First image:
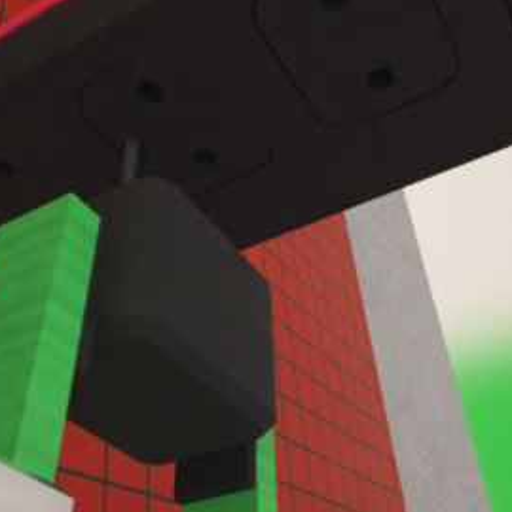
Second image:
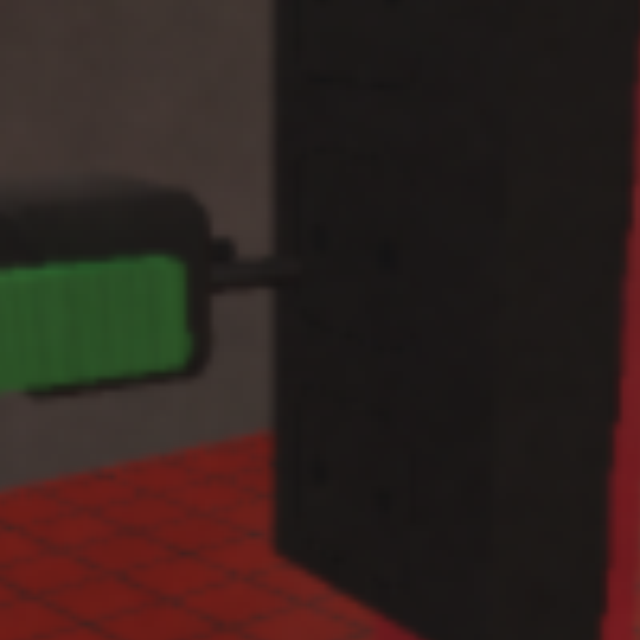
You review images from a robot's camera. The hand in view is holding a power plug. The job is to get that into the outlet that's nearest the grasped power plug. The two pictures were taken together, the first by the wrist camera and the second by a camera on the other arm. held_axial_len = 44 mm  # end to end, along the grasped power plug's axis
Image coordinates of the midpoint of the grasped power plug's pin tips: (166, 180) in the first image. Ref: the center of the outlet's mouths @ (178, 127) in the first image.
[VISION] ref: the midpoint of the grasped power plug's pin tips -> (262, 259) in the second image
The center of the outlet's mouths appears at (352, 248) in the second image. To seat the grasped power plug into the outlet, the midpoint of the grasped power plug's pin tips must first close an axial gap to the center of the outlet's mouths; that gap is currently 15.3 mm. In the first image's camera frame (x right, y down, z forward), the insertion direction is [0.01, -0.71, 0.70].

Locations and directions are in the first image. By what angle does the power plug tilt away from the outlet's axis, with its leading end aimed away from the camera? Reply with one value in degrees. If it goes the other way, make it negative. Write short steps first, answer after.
If it were straight, the power plug would be seen about 44° from end-on
It's seen about 45° from end-on
Its rear end leans 45 - 44 = 1° farther from the camera, so its leading end points closer to the camera
Answer: -1
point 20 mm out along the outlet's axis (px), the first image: (170, 200)
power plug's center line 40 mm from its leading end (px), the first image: (148, 381)
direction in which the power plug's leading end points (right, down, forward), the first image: [0.00, -0.73, 0.68]
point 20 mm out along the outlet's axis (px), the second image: (236, 258)
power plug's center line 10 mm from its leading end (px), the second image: (203, 265)
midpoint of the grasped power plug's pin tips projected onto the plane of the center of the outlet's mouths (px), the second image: (349, 251)
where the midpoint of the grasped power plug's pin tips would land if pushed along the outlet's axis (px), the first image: (173, 126)
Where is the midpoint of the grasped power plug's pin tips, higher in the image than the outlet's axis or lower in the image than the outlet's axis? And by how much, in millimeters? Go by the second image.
lower, 0.5 mm
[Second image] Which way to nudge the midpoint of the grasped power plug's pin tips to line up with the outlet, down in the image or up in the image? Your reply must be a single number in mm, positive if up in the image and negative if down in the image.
0.5
